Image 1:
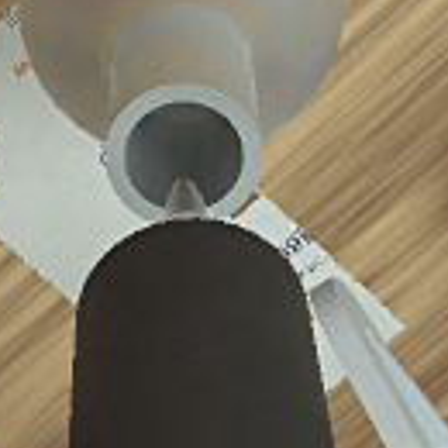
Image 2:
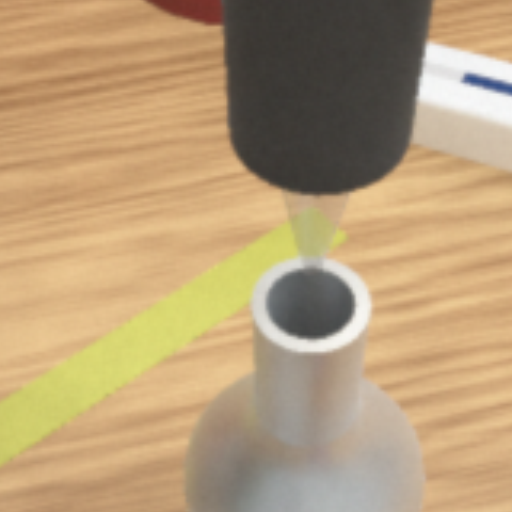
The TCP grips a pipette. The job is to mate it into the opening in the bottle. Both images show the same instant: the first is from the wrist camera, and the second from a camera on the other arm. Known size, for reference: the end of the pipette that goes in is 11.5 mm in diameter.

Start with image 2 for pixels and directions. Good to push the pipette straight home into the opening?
Yes. It's lined up and straight, so guide it straight in.
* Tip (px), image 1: [184, 189]
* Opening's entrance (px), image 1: [183, 157]
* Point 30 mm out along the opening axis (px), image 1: [185, 295]
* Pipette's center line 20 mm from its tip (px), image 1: [190, 289]
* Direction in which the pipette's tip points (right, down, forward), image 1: [-0.02, -0.41, 0.91]
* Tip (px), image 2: [311, 268]
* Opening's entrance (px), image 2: [310, 303]
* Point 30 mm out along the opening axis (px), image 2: [317, 142]
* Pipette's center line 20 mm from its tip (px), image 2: [317, 162]
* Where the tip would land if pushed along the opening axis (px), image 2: [310, 303]
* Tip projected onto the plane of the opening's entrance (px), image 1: [183, 158]
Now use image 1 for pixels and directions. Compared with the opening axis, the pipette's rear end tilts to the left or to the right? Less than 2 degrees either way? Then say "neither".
neither
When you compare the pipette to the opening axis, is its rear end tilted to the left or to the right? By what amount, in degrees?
1 degree right
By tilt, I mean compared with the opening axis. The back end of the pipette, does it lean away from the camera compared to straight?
Yes
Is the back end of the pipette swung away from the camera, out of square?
Yes
